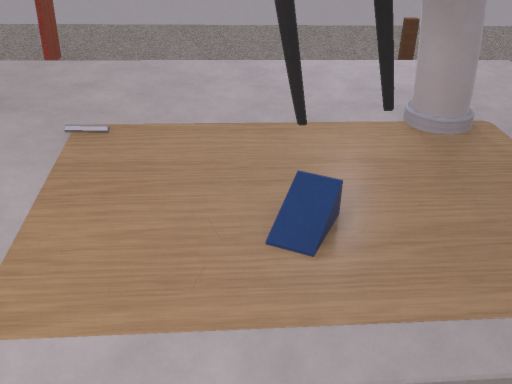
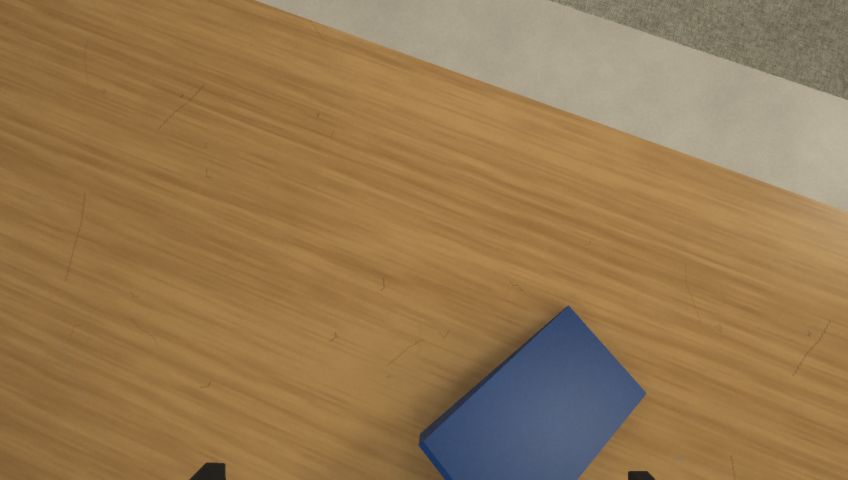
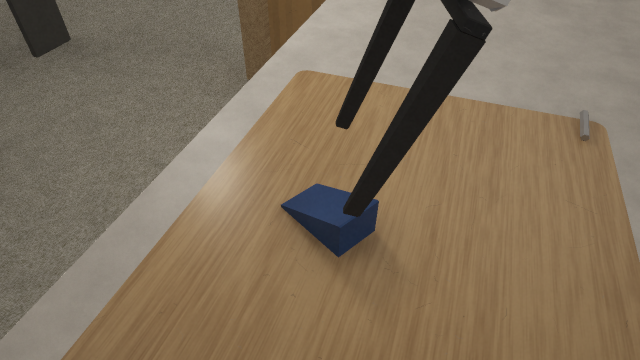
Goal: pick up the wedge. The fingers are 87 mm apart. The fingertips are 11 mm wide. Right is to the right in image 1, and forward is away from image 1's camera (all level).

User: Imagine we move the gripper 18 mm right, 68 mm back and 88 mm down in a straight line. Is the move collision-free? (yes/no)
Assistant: yes
